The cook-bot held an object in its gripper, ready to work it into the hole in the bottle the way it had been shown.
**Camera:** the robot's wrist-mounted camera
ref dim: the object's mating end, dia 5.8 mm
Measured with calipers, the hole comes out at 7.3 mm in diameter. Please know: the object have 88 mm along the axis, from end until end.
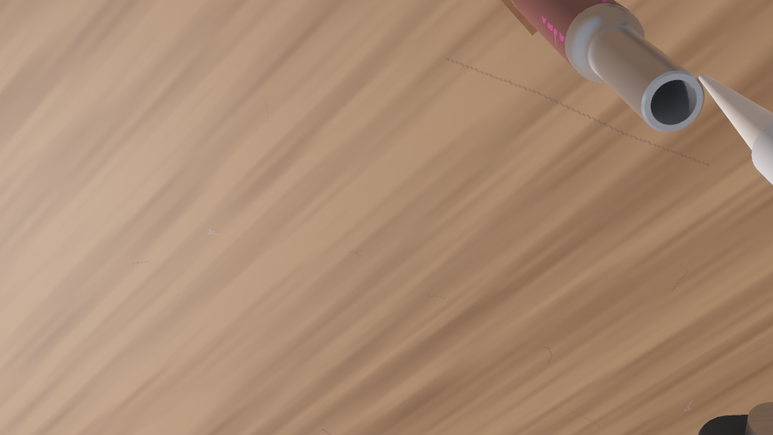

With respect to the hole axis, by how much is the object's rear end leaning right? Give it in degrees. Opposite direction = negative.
-3.6

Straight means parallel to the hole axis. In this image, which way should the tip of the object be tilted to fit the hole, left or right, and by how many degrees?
Left, 3.6 degrees

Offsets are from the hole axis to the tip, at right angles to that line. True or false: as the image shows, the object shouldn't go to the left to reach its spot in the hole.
False

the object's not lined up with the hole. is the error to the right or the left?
to the right

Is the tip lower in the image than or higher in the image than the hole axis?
higher

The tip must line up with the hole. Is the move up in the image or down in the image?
down

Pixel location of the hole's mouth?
x=673, y=102

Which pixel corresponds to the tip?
x=702, y=77

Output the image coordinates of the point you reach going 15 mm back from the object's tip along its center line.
x=739, y=109

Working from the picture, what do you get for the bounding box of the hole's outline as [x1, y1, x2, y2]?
[650, 80, 696, 124]

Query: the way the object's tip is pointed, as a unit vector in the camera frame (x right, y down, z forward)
[-0.02, -0.43, 0.90]

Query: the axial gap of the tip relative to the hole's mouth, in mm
2.0

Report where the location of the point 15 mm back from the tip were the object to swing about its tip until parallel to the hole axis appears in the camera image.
x=746, y=108

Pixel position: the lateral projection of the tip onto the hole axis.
x=678, y=106

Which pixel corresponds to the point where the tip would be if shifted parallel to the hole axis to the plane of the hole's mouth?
x=697, y=73

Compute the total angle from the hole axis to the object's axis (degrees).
3.6
